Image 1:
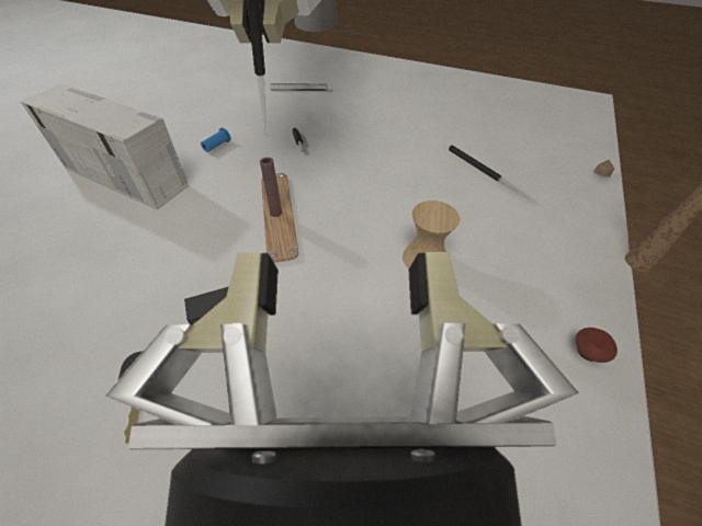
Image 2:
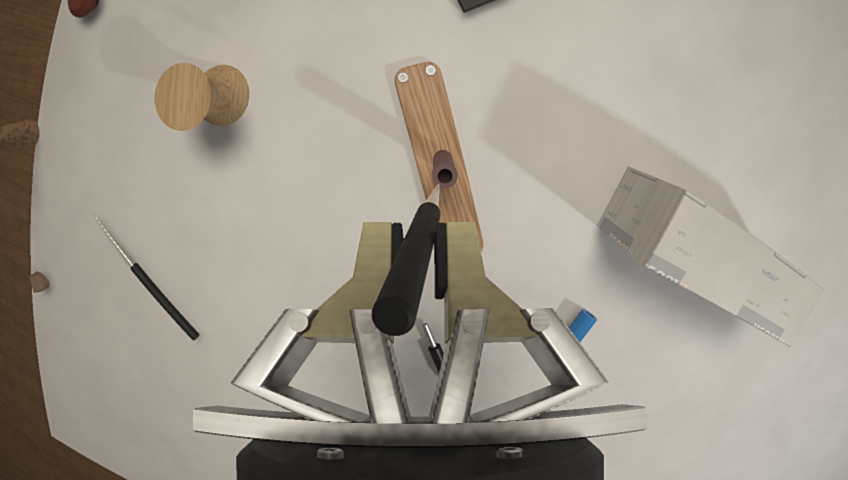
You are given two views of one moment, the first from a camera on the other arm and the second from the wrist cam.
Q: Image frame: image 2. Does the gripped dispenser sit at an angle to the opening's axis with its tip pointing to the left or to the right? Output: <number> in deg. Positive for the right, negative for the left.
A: +4
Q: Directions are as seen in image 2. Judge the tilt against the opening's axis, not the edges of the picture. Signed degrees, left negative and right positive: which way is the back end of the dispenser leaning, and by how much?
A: -4°
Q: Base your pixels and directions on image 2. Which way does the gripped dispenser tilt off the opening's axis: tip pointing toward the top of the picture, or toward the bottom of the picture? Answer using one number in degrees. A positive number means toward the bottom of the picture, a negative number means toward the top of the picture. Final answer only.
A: 0
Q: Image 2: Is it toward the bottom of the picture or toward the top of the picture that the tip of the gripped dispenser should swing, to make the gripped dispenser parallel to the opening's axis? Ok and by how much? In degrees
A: 0°
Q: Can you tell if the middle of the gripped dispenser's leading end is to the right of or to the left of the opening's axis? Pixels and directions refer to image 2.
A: Left
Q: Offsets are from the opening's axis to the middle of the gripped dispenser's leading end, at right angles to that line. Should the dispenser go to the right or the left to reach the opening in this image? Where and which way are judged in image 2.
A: The right
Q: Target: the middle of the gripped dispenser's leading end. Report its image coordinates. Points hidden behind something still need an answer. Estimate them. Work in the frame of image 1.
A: (266, 136)
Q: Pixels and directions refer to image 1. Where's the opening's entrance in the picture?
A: (266, 160)
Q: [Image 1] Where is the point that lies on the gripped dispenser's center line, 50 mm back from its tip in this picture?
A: (259, 67)
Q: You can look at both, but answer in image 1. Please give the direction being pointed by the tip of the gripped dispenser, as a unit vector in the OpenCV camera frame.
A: [-0.08, 0.64, 0.76]
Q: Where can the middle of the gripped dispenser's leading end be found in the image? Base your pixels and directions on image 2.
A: (438, 185)
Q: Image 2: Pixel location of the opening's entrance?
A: (445, 176)
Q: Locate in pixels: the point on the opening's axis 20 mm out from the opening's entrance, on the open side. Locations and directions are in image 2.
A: (446, 184)
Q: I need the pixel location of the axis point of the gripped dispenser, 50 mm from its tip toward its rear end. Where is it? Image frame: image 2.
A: (427, 216)
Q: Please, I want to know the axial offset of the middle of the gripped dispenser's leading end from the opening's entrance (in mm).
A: 22 mm
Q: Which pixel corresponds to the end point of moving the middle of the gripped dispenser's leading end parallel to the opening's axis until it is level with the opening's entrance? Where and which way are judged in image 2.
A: (437, 176)
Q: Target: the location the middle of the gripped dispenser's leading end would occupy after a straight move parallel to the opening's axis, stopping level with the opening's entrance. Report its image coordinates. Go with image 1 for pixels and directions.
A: (270, 161)
